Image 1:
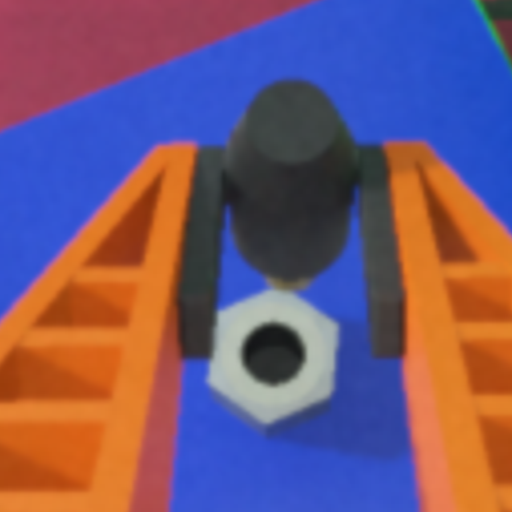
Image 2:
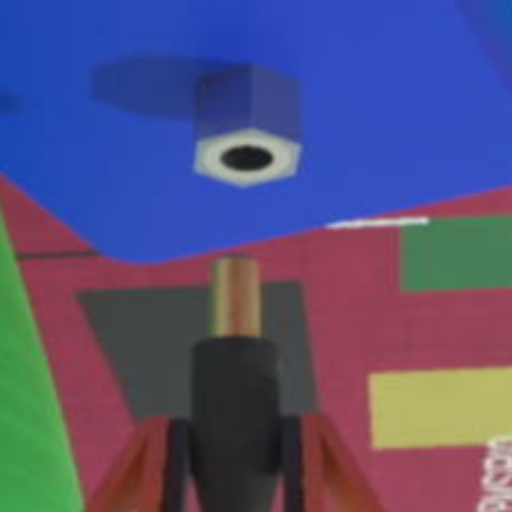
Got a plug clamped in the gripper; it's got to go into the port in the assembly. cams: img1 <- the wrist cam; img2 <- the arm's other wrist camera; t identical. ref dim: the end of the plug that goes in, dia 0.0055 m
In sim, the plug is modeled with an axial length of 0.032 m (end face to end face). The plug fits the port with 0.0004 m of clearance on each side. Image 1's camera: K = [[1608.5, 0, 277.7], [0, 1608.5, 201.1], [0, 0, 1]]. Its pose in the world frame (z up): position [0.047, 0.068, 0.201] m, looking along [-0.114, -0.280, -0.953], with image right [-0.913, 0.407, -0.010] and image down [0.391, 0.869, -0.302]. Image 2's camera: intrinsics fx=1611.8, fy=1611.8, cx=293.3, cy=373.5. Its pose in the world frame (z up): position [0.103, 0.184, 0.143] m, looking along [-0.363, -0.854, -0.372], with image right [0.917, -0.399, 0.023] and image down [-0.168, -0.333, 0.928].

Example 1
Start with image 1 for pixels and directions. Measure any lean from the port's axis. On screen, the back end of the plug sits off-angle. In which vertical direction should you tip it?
Down

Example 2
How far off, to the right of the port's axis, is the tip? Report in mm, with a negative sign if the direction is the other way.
+1.6

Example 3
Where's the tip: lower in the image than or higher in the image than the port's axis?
Higher

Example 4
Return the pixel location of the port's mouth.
(273,353)

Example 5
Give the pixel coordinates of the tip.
(289,266)

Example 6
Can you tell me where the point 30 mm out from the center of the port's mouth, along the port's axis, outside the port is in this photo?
(268,270)

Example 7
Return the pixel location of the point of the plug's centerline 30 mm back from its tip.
(291,133)

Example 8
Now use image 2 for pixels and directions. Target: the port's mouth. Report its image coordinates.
(246,158)

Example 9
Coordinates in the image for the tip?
(234,259)

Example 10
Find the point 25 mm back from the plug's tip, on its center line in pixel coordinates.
(235,470)

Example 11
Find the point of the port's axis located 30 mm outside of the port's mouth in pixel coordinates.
(250,406)

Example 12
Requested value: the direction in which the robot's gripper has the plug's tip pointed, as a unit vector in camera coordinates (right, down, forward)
[-0.02, -0.95, 0.32]

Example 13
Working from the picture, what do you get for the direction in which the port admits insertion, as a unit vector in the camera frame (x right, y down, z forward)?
[-0.02, -0.93, 0.37]

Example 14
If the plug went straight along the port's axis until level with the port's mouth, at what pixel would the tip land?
(234,183)

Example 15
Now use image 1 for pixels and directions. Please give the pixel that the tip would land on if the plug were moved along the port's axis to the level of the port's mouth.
(290,293)
